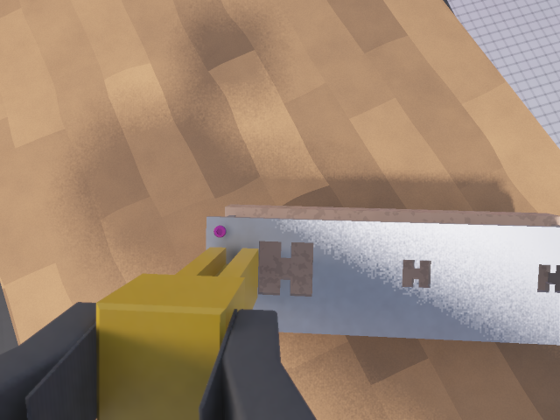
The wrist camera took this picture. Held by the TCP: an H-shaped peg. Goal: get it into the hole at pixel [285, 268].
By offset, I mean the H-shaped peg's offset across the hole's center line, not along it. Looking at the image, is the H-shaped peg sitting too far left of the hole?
Yes
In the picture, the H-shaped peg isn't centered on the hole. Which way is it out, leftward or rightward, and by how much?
Leftward, 19.4 mm
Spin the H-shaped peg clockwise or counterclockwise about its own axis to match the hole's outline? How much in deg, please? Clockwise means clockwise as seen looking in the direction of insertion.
0°
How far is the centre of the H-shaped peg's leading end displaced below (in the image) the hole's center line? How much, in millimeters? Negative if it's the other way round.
0.6
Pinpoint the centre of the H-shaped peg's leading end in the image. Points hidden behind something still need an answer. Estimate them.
(234, 271)
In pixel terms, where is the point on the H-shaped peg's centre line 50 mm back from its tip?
(208, 305)
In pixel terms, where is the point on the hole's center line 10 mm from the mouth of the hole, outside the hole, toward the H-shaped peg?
(284, 274)
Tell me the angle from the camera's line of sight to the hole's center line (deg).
11°
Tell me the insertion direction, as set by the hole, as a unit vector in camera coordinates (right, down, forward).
[0.08, -0.07, 0.99]
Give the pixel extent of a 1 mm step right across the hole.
2.6
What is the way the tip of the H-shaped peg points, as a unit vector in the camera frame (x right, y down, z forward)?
[0.09, -0.07, 0.99]
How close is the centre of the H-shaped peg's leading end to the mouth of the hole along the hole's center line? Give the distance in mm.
Can't tell exactly when looking along the axis: roughly 0 to 7 mm. A look from the side would settle it.
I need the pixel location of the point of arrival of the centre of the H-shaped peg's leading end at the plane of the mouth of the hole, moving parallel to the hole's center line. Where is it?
(235, 269)
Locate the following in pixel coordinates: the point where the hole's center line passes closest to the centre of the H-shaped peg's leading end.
(285, 270)
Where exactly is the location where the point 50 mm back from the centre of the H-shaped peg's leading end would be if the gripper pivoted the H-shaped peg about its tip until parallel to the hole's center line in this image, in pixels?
(209, 305)
